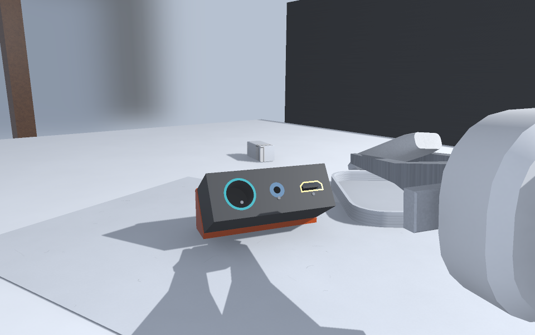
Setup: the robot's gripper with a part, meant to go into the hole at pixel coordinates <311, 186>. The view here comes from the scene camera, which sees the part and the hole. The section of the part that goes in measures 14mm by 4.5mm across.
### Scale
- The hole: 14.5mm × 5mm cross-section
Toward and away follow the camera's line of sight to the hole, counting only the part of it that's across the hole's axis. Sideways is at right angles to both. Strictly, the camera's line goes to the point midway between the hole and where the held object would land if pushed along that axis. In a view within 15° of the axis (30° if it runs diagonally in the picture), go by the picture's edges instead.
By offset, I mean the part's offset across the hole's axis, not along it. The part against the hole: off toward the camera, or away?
away

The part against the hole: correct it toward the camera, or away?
toward the camera

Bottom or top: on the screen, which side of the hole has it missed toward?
bottom

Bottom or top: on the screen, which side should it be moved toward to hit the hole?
top

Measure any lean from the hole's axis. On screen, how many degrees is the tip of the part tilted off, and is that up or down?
10°, up

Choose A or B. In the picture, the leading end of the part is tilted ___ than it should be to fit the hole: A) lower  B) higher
B

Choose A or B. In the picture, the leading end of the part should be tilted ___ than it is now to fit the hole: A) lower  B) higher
A

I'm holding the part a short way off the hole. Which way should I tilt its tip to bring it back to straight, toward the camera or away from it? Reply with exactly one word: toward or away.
away
